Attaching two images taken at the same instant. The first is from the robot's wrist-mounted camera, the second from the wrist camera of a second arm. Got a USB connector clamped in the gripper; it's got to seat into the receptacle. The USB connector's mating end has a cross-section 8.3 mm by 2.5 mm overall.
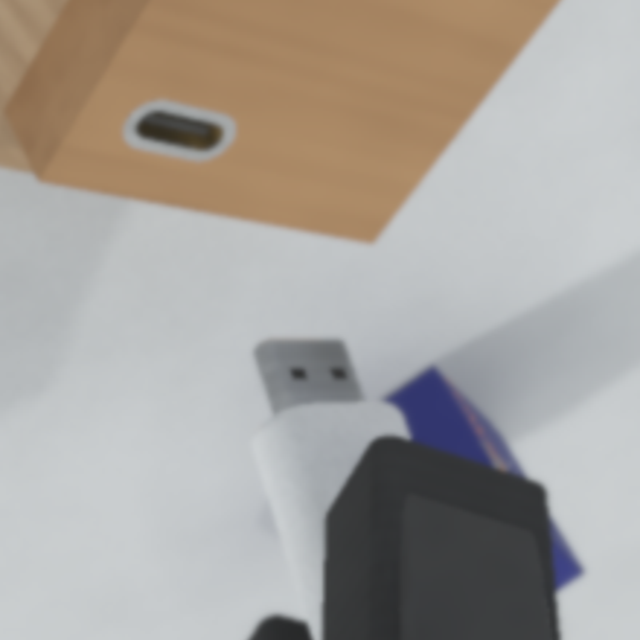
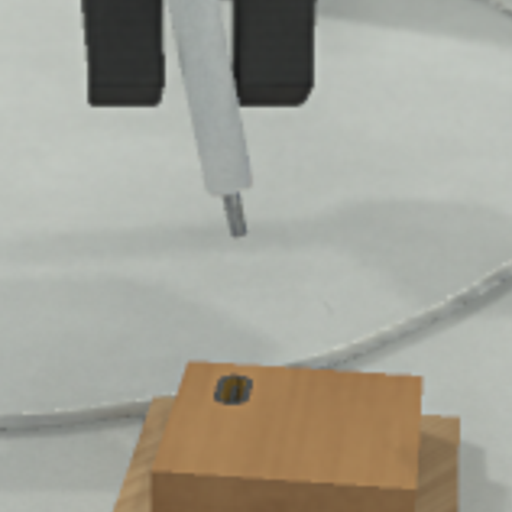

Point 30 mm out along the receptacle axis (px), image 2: (238, 197)
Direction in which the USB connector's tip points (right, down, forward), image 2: [0.19, 0.91, 0.37]
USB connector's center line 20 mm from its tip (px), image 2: (211, 95)
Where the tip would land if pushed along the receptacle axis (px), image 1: (179, 130)
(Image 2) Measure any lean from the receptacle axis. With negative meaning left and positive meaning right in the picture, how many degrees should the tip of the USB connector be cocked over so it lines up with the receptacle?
-12.1°
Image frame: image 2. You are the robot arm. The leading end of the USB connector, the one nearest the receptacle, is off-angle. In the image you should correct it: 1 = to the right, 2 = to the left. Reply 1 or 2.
2
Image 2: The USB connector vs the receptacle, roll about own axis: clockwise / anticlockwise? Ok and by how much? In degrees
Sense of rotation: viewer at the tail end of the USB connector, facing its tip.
10.8 deg anticlockwise
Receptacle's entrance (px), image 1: (180, 131)
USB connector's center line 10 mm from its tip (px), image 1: (337, 457)
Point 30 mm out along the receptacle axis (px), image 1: (326, 391)
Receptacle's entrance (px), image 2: (233, 389)
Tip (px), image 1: (299, 345)
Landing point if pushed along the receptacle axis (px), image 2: (233, 389)
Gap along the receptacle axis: 25 mm
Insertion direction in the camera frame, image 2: [-0.02, 0.92, 0.39]
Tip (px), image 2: (237, 229)
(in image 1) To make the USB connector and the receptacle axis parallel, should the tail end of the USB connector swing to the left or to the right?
Right
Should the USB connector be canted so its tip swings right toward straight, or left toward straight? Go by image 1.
Left
